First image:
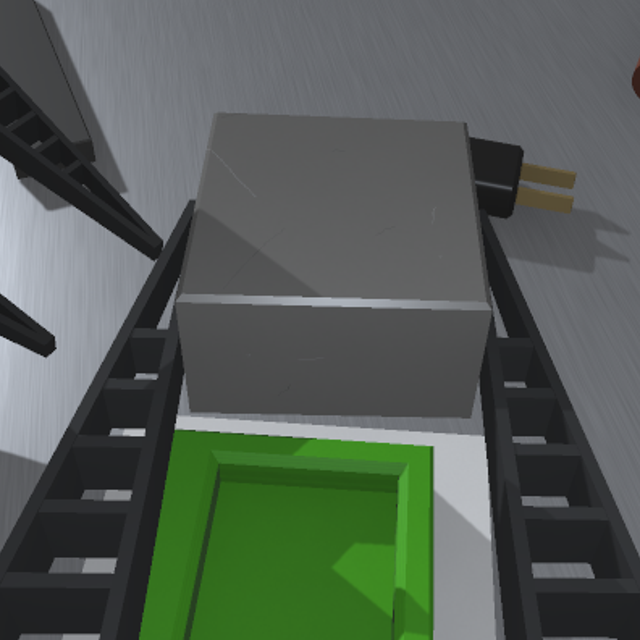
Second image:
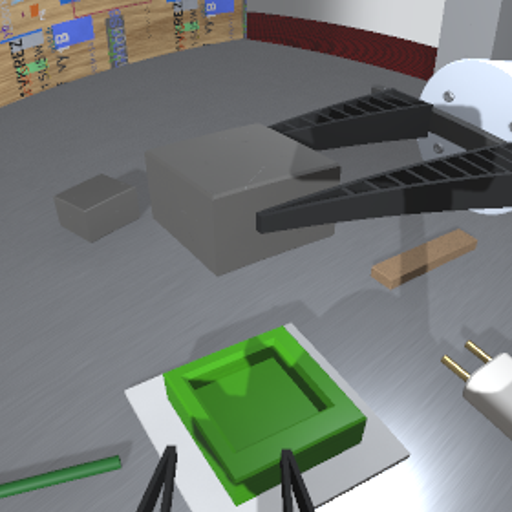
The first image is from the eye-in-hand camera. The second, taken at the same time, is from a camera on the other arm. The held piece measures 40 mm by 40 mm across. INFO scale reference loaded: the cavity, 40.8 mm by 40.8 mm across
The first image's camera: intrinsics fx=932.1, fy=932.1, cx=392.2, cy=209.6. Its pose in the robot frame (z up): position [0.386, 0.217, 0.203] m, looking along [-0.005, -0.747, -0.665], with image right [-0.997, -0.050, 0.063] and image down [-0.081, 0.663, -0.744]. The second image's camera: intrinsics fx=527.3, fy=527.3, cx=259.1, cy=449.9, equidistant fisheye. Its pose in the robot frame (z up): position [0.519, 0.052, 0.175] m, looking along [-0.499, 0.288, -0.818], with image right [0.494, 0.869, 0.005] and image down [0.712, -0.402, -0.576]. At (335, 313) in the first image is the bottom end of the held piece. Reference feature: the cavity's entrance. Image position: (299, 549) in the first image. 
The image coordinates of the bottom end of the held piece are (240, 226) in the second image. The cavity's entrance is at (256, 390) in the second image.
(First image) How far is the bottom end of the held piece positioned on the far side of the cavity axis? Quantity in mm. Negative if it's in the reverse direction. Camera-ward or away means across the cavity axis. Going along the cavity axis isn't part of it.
1.7
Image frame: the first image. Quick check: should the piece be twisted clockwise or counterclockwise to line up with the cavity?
clockwise
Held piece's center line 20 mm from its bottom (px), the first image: (338, 221)
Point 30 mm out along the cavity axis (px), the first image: (298, 468)
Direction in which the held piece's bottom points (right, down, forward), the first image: [-0.06, 0.74, 0.67]
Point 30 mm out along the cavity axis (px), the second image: (256, 333)
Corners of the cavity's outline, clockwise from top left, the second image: (187, 376), (273, 341), (328, 404), (236, 448)
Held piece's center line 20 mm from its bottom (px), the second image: (239, 167)
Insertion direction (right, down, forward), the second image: [0.00, 0.58, 0.82]
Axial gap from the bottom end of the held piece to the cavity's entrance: 71.3 mm
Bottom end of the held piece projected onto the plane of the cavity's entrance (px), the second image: (244, 382)
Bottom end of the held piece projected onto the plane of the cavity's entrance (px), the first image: (327, 541)
